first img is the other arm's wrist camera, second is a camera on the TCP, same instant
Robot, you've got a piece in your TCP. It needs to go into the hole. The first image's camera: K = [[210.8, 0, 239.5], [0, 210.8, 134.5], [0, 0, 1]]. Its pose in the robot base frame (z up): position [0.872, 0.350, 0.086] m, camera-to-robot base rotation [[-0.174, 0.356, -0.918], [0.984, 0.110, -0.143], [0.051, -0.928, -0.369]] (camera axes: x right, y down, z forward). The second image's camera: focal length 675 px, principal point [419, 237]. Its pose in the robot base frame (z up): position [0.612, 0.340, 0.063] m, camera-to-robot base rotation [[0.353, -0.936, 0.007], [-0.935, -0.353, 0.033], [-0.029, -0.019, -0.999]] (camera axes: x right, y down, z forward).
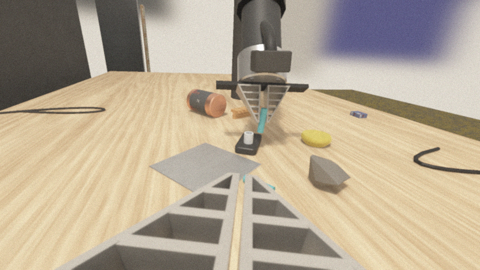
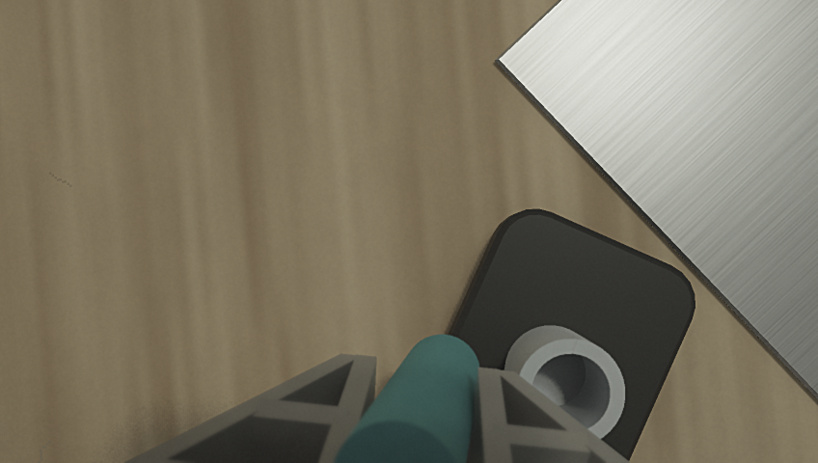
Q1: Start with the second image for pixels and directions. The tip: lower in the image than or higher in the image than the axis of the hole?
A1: Higher
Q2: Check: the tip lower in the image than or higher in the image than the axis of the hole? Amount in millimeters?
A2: Higher, 3 mm
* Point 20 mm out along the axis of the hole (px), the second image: [615, 440]
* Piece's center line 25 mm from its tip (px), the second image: [412, 443]
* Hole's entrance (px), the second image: [570, 392]
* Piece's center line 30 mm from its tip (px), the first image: [263, 110]
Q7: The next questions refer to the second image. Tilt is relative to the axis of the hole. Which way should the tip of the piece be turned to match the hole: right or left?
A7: Left
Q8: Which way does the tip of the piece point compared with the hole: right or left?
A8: Right
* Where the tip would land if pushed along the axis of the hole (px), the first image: [260, 133]
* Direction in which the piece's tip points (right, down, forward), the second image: [0.13, -0.03, 0.99]
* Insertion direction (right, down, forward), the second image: [0.03, 0.02, 1.00]
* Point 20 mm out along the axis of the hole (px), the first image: [249, 119]
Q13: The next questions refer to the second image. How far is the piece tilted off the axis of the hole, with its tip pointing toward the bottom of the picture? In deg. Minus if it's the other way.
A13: -3
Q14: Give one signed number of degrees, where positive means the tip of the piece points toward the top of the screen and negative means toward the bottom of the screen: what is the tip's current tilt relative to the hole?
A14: 3
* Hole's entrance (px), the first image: [248, 132]
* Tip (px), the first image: [260, 132]
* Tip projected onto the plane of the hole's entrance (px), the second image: [441, 369]
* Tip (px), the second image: [442, 372]
